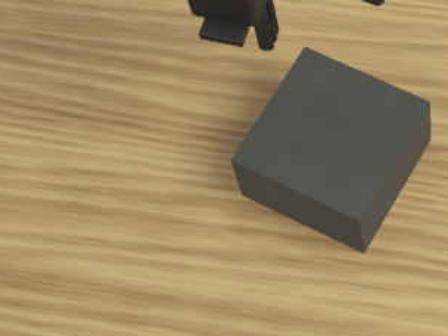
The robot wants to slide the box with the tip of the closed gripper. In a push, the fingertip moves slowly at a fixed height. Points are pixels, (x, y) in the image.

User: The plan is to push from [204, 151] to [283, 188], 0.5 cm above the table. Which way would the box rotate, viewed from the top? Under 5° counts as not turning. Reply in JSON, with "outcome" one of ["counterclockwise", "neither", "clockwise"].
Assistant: {"outcome": "counterclockwise"}
